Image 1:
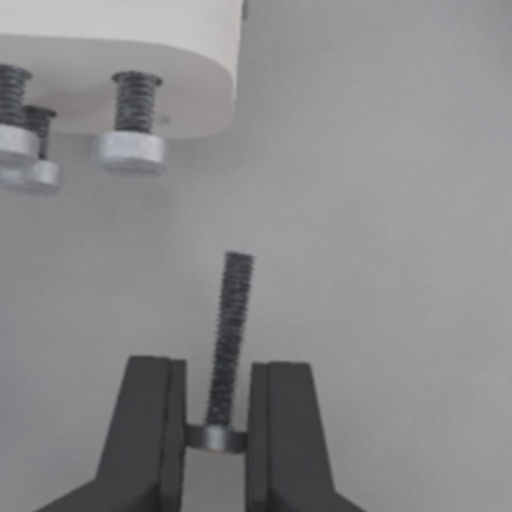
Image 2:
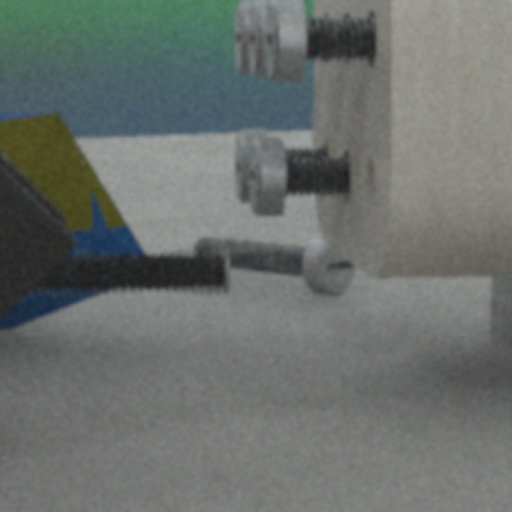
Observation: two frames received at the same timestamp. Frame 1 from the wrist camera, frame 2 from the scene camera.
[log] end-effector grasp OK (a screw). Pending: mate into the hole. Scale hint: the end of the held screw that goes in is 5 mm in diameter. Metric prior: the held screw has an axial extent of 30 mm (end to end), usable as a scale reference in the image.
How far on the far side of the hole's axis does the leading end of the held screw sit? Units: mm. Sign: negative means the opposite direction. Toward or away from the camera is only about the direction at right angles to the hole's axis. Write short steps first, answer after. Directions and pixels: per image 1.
Image 1: tip at (240,253), hole at (148,118)
Image 2: tip at (228,271), hole at (370,187)
Let g be the gap along the axis, d the offset away from image 1's camera, and s the offset to the right in image 1
s ≈ 14.9 mm
In image 1 it looks 18.1 mm out along the axis: 0.96 g + 0.28 d - 0.02 s = 18.1
In image 2 it looks 8.4 mm across the axis (down is positive): 0.99 d + 0.14 s = 8.4
Solving: g = 17.3 mm, d = 6.4 mm
Answer: 6.4
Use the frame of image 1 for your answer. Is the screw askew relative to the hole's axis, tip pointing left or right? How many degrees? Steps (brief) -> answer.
Tip at (240,253)
20 mm back along its center line: (222,386)
If it were straight, that would be at (229,387)
The difference has a component of 7.2 px left
At about 6.79 px/mm, that's 7.2 / 6.79 = 1.1 mm
Its rear end leans asin(1.1 / 20) = 3° that way, so its tip points right
Answer: Right, 3°
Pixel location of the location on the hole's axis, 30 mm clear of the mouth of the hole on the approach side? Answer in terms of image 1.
(131,328)
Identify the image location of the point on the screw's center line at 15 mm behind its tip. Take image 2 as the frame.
(81,272)
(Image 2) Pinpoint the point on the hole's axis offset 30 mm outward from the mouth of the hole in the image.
(98,190)
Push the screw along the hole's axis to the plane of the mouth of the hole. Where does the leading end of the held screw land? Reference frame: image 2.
(395,269)
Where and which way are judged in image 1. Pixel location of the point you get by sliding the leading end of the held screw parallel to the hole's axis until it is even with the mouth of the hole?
(249,138)
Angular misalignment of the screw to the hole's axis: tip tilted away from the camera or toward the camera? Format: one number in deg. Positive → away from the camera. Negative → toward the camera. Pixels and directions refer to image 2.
-3
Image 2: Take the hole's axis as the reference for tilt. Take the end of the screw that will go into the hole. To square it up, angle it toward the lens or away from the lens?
Away from the lens
